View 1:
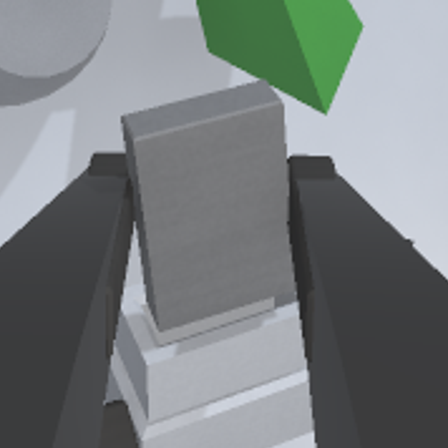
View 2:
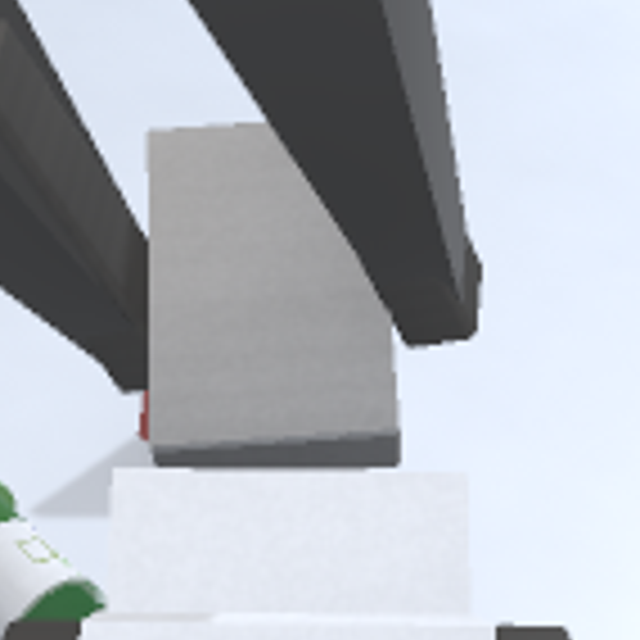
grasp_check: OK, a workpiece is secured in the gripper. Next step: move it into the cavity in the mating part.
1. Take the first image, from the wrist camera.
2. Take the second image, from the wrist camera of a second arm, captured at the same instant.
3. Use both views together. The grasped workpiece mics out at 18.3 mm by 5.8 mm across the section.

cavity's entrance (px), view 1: (221, 297)
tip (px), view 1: (221, 298)
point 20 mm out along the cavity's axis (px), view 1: (224, 181)
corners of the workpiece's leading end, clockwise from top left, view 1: (146, 304), (278, 264), (295, 292), (159, 334)
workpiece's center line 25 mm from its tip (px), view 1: (204, 135)
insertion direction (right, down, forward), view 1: [-0.02, 0.87, 0.50]
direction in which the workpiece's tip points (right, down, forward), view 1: [0.08, 0.90, 0.42]
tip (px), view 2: (277, 459)
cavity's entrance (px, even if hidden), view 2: (289, 499)
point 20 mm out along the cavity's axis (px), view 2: (292, 256)
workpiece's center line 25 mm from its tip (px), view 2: (265, 181)
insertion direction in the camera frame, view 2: [-0.01, 0.92, -0.38]
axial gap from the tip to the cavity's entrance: 2.4 mm
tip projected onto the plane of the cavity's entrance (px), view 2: (277, 489)
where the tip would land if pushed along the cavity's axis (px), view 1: (221, 311)
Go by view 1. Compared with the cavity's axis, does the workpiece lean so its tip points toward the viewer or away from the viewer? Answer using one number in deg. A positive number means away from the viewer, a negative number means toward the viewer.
-5
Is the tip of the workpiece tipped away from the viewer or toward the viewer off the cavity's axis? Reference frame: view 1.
toward
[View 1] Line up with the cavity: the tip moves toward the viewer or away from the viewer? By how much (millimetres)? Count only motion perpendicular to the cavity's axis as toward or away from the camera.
away, 2.3 mm
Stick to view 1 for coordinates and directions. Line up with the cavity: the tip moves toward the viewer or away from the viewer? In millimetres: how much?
away, 2.3 mm
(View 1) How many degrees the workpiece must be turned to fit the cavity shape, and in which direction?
4° counterclockwise
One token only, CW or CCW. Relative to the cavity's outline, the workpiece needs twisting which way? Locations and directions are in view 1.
CCW
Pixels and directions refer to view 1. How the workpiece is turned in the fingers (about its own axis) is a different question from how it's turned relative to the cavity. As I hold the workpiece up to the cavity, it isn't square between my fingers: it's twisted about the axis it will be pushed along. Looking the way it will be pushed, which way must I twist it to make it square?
Clockwise
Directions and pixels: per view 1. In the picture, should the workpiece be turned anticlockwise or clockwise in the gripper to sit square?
clockwise
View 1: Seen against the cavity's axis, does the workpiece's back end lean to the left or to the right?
left
